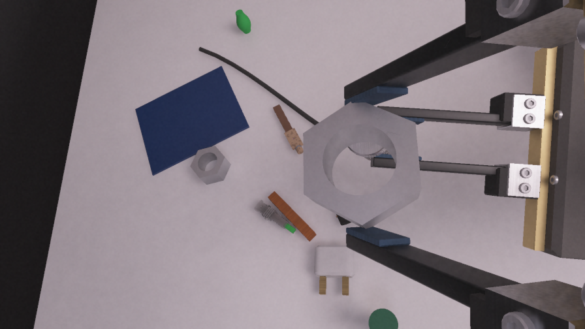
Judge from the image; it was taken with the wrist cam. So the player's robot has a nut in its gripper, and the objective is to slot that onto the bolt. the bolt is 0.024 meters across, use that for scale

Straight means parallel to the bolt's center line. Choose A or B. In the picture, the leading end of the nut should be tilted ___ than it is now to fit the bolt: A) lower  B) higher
B
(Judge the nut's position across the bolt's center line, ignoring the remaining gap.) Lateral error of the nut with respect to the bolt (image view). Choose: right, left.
Right
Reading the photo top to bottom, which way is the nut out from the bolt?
Toward the bottom
